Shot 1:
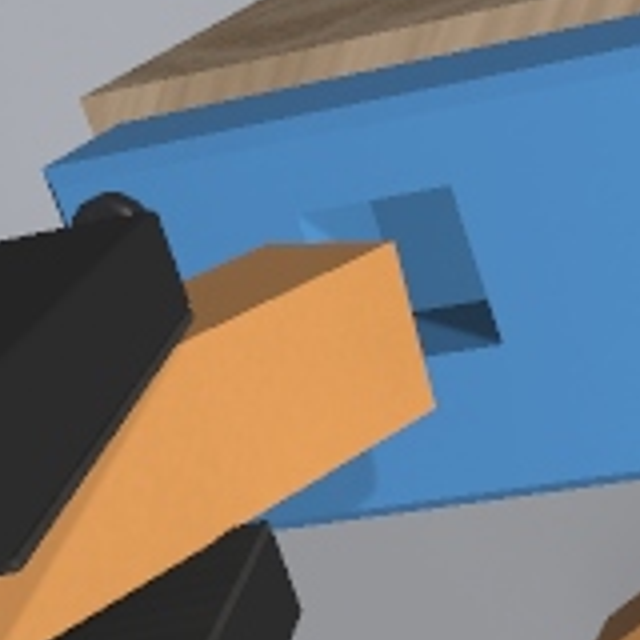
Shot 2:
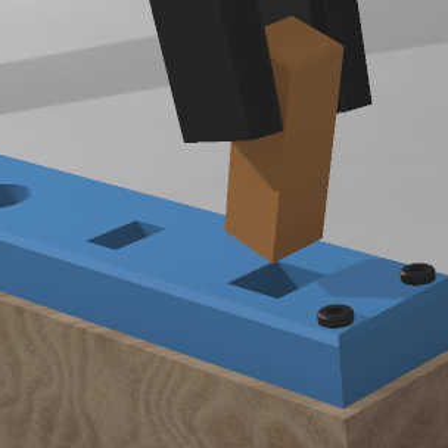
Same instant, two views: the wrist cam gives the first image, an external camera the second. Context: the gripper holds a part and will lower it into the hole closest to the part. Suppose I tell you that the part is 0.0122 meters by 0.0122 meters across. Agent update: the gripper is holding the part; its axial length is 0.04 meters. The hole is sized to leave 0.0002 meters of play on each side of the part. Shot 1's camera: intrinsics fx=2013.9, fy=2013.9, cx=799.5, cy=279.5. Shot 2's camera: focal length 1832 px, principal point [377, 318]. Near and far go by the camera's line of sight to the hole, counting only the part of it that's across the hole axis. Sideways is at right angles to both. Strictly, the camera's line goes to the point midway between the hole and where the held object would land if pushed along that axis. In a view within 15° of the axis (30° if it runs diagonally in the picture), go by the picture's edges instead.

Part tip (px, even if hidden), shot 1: [355, 322]
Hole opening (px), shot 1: [399, 279]
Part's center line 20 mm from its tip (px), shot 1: [140, 434]
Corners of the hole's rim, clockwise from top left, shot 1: [296, 214], [450, 185], [502, 344], [351, 369]
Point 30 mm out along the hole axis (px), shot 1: [205, 465]
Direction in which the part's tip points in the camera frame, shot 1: [0.49, -0.33, 0.80]
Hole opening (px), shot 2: [277, 279]
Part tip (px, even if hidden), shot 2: [273, 237]
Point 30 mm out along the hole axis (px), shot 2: [262, 118]
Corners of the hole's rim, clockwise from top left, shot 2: [226, 283], [275, 260], [327, 275], [278, 298]
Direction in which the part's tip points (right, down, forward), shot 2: [-0.11, 0.78, 0.62]
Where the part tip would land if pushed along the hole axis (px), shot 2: [277, 279]
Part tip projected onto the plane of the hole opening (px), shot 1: [399, 279]
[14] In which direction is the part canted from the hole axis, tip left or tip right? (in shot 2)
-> Left
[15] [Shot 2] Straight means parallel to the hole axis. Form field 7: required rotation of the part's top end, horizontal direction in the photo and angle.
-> Left, 8°
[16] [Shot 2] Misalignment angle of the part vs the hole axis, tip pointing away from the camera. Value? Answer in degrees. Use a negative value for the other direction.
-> 15
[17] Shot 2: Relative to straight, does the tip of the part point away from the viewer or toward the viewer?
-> away
